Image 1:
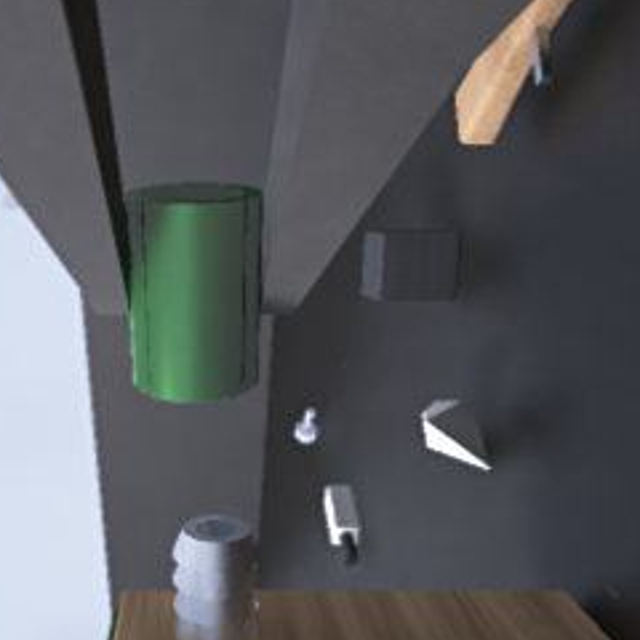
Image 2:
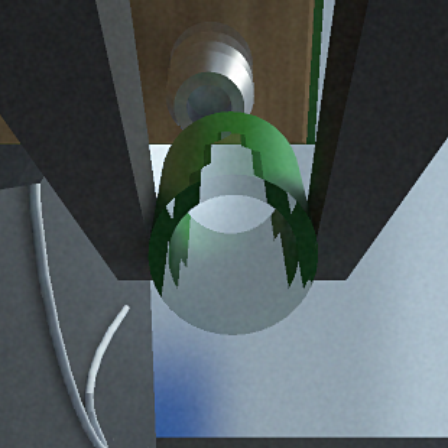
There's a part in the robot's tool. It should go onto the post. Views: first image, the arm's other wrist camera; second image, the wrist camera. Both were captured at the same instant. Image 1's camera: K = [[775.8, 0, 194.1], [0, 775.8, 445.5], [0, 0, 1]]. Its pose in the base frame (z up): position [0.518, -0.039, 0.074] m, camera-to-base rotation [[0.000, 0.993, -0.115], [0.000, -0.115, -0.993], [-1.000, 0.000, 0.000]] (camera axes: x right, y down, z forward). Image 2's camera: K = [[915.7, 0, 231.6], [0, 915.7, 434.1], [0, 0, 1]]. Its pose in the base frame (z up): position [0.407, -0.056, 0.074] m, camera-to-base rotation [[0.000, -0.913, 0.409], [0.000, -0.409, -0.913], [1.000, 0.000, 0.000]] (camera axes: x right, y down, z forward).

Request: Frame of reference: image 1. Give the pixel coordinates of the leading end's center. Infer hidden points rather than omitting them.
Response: (195, 379)
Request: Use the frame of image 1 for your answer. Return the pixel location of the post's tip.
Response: (216, 528)
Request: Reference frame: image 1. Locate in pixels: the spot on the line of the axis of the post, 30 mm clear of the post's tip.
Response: (218, 352)
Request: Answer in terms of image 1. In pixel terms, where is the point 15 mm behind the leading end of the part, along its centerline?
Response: (194, 286)
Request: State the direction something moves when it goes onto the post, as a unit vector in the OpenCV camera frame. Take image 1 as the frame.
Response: [0.00, 0.95, 0.30]
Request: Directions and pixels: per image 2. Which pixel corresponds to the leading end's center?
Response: (230, 182)
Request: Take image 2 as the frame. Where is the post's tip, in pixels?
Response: (209, 107)
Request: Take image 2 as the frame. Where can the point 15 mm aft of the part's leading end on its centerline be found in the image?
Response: (231, 218)
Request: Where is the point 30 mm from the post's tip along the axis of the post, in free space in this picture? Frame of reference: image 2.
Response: (205, 193)
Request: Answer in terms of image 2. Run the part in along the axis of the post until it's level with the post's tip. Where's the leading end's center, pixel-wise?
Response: (230, 111)
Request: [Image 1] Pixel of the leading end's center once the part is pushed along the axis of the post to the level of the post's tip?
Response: (195, 526)
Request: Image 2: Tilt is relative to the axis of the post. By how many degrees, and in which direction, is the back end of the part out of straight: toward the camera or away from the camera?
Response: 9°, toward the camera
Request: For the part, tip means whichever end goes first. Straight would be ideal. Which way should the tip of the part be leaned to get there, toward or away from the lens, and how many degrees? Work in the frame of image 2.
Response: Toward the lens, 9°
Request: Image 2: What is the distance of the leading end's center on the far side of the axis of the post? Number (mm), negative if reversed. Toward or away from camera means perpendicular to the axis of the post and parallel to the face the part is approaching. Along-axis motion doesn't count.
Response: 0.5
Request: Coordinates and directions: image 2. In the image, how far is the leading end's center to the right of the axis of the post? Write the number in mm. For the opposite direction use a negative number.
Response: 3.5
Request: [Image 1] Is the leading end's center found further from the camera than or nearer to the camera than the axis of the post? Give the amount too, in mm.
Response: 0.6 mm further
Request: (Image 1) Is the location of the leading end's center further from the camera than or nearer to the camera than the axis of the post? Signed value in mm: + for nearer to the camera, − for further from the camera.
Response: -0.6
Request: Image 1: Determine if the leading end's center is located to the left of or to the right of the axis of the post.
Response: Left
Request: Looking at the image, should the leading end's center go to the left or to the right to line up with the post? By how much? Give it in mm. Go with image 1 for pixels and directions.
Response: 3.5 mm right
